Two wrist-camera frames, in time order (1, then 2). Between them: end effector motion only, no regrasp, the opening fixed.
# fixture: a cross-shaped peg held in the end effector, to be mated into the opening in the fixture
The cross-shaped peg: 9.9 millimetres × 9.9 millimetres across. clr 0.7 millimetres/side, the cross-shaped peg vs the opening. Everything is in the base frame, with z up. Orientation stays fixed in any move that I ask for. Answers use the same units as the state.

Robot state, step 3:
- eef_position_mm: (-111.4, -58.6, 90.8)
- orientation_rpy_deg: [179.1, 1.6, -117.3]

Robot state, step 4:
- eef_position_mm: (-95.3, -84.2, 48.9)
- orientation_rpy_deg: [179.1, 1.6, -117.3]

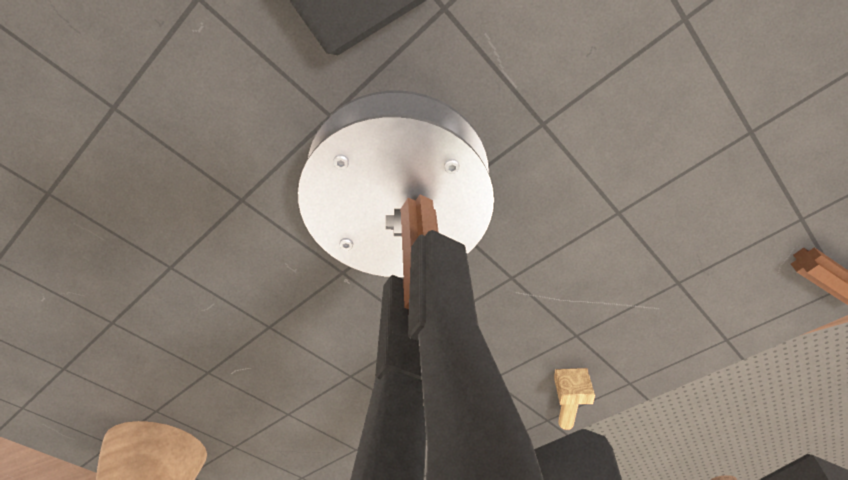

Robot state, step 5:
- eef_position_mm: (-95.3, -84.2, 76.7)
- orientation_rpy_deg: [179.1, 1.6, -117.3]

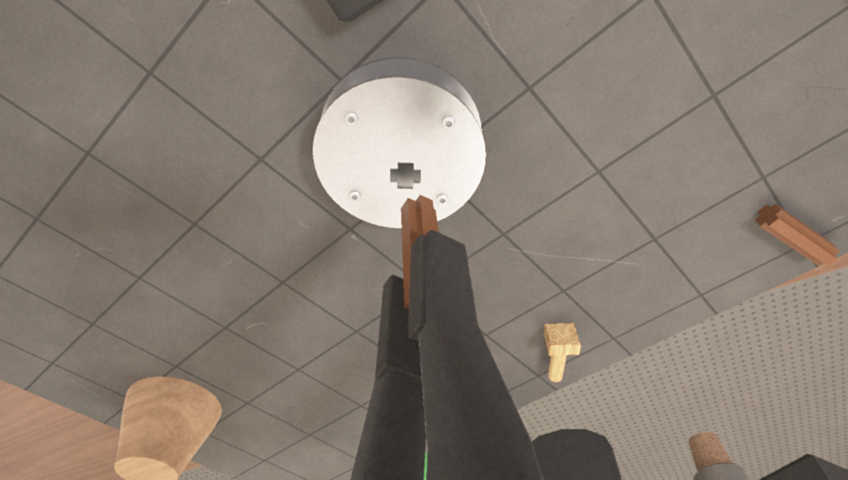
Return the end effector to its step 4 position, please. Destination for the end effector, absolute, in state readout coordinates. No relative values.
(-95.3, -84.2, 48.9)
